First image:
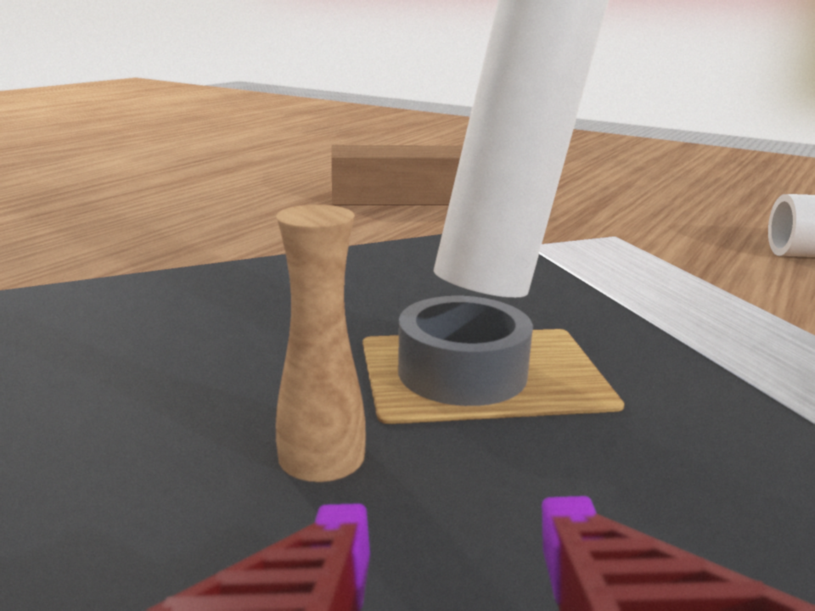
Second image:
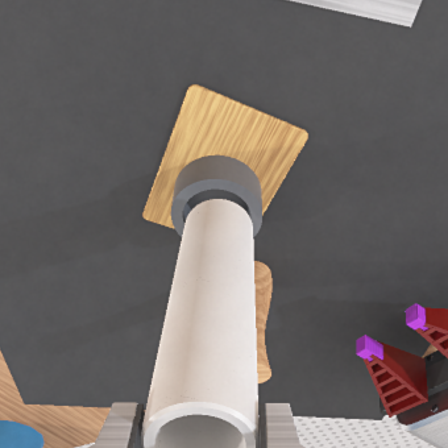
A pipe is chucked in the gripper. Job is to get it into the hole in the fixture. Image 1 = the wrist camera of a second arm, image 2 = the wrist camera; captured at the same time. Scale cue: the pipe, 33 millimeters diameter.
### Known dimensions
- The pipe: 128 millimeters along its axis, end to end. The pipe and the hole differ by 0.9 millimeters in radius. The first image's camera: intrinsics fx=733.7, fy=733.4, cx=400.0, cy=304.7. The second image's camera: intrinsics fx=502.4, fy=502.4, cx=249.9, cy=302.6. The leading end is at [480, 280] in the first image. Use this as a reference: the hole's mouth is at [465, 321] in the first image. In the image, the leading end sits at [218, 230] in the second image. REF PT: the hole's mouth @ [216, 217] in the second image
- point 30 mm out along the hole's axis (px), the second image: [214, 258]
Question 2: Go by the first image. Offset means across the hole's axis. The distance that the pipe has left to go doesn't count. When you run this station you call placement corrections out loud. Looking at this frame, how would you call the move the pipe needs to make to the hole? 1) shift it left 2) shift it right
1
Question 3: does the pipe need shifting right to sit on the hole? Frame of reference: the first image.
no
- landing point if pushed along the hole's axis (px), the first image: [477, 320]
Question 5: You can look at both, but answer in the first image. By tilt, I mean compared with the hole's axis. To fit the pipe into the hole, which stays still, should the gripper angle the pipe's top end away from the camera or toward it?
Angle the top end 8 degrees toward the camera.
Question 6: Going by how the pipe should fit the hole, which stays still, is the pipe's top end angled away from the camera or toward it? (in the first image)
The top end is angled 8 degrees away from the camera.
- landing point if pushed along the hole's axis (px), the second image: [219, 211]
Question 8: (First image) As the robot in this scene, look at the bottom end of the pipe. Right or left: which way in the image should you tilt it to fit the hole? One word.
right
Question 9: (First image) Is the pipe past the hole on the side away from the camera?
Yes
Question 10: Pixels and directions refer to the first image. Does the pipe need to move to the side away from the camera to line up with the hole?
No
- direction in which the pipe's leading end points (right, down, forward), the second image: [-0.01, -0.58, 0.81]
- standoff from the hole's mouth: 0.0150 m
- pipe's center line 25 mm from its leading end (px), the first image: [498, 209]
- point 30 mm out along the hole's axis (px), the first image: [470, 239]
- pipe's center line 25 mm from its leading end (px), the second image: [216, 257]
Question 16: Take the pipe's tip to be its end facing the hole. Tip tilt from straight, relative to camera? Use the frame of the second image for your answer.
13° away from the camera.
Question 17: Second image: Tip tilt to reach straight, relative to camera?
13° toward the camera.
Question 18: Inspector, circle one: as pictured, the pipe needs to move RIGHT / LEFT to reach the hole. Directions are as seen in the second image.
Left
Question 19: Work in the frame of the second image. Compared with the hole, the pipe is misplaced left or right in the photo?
Right
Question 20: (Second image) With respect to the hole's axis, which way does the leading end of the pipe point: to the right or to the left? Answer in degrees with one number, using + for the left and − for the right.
-1
